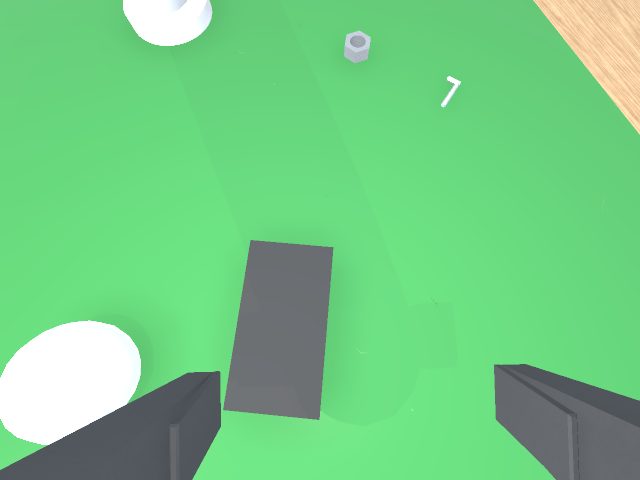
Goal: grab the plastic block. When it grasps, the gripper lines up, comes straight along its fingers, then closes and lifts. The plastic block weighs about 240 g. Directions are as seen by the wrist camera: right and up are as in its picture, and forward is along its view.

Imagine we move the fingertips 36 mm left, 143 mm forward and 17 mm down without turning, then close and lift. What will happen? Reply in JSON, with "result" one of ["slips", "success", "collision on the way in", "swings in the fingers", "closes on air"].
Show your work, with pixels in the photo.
Open fingertips: (234, 324) and (342, 321)
Their height above the table: 13 mm
Way in: clear.
The fingers overlap it by 27 mm from their tips.
Width at the pads: 65 mm
Once gripped, the pads press on it about 5° from head-on.
Weight: about 240 g
Center of mass: (285, 323)
The pads can hold that.
Answer: {"result": "success"}

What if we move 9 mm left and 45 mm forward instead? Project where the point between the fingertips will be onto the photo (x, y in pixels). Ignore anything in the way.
(325, 344)

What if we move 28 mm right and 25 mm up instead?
(447, 314)

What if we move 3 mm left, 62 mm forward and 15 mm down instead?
(337, 361)

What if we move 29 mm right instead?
(451, 394)
